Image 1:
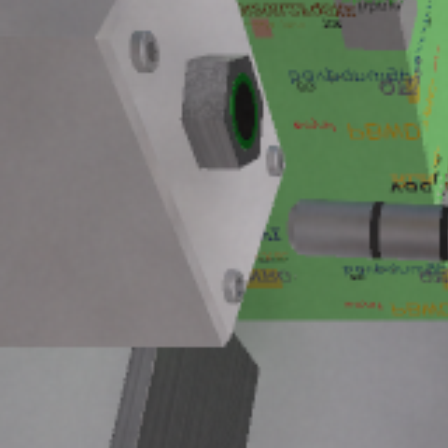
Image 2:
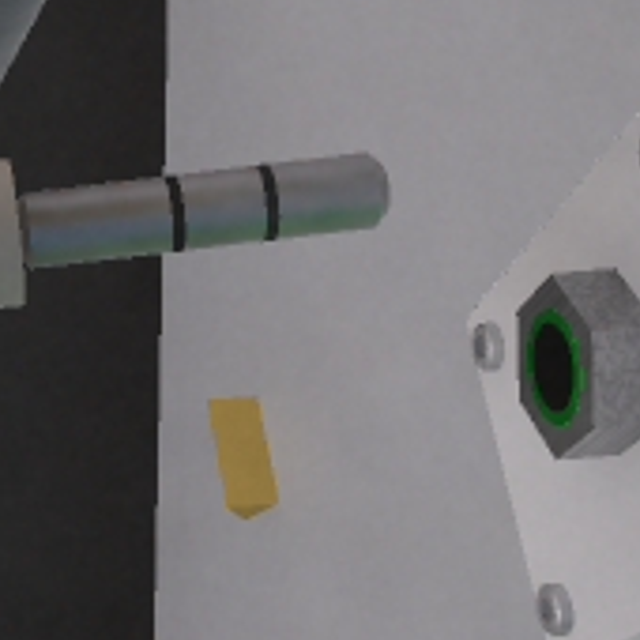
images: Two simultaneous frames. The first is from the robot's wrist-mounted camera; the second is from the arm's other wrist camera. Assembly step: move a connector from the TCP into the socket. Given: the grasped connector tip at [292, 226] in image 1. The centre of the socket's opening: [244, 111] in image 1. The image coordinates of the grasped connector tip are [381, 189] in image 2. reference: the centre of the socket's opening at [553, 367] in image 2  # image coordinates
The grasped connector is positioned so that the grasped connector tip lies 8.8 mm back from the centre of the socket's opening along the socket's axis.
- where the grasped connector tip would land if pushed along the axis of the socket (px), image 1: [212, 225]

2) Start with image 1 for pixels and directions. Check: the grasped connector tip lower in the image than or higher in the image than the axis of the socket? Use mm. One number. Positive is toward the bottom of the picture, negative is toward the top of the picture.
13.1
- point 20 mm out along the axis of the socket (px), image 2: [289, 388]
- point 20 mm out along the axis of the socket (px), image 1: [412, 112]
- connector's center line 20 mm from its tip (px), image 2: [135, 218]

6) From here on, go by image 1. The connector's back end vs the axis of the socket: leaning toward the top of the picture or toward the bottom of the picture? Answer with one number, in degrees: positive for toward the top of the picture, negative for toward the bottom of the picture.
-3

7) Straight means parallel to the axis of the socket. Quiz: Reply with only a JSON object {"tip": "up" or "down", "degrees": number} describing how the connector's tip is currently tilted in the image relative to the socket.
{"tip": "up", "degrees": 3}
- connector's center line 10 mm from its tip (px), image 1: [384, 230]

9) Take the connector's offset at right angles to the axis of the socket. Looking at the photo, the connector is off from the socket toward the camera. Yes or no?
Yes

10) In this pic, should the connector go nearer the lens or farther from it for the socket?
Farther
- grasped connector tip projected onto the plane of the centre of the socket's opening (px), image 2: [489, 179]

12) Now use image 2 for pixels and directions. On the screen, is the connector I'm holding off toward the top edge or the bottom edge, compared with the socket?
top

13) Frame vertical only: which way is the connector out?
Toward the top
